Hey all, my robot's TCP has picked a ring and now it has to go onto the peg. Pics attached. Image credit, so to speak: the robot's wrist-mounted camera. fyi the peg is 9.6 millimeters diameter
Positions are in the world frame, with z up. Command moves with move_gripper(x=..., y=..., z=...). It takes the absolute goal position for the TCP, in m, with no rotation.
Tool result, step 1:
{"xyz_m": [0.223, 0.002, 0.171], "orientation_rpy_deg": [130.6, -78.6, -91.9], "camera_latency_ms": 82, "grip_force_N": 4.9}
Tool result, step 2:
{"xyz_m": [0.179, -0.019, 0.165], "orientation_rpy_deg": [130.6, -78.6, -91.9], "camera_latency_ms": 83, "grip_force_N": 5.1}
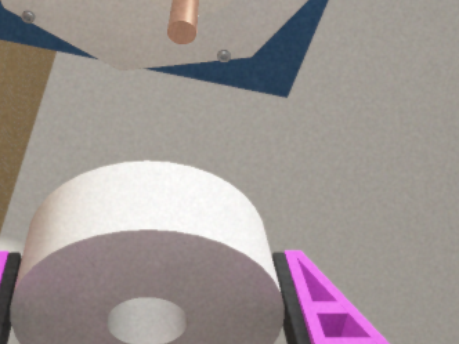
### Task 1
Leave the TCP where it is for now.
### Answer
move_gripper(x=0.179, y=-0.019, z=0.165)
